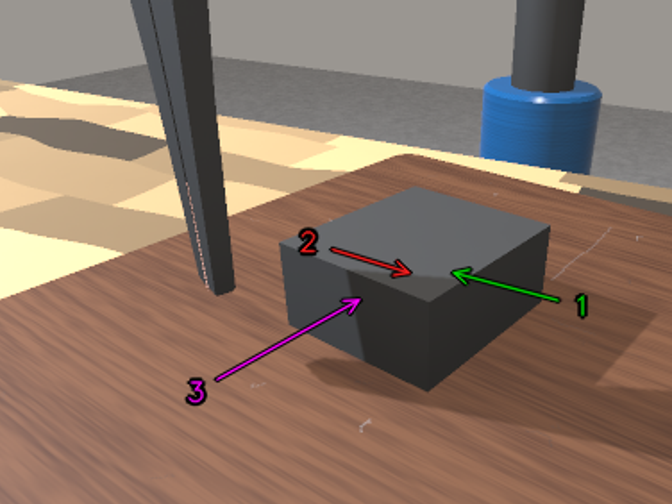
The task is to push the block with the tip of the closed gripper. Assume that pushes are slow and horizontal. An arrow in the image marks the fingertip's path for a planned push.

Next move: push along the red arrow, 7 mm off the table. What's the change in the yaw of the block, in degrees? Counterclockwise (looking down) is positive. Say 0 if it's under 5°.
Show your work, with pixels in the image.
The push goes from (332, 249) to (408, 272).
In the image, it goes mostly right.
The center of mass is at (420, 274). Projected to the push's height, it's at (420, 295).
The push's line passes above the center of mass.
Pushing right, above the center of mass, turns it clockwise.
Answer: -17
